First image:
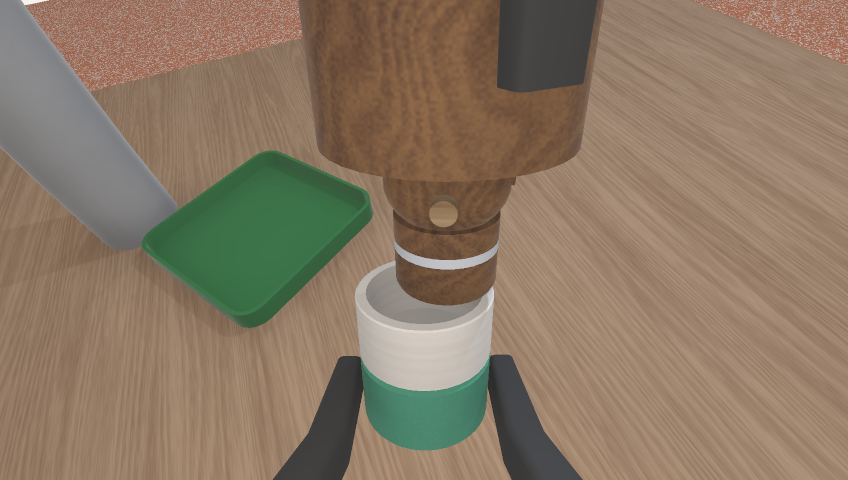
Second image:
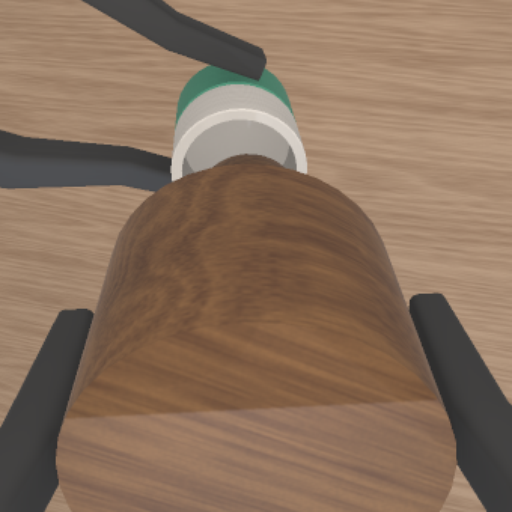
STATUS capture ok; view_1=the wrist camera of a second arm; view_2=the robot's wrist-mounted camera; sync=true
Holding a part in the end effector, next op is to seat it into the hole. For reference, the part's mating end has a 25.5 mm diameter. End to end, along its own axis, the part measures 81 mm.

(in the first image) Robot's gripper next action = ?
Swing the part's back end 2° away from the camera, pivoting on its leading end. Move the part 5 mm left and 5 mm towards the camera. Then push it straight in.
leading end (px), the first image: (445, 277)
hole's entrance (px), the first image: (424, 288)
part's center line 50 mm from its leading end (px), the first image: (448, 70)
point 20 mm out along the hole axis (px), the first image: (423, 214)
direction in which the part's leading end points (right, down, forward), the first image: [0.01, 0.88, 0.47]
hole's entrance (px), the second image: (239, 172)
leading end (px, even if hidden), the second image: (248, 196)
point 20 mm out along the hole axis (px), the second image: (243, 214)
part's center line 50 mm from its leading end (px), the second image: (253, 328)
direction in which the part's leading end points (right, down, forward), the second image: [-0.04, -0.43, 0.90]
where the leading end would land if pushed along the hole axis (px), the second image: (248, 195)
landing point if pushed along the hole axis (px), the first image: (445, 279)
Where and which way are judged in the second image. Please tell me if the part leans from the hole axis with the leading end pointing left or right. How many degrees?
right, 2°
